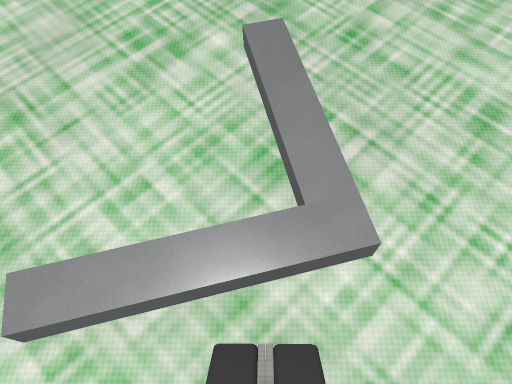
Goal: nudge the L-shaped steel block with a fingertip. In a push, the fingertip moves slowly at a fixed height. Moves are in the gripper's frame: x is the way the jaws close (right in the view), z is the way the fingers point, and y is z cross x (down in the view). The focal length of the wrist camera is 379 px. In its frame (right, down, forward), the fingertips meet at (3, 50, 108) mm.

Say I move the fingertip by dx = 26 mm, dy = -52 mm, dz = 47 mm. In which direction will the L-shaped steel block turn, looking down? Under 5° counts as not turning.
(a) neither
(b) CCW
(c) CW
b

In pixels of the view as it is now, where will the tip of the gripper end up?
(335, 162)

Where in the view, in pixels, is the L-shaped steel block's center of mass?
(245, 183)

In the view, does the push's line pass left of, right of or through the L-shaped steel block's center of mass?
Right of it
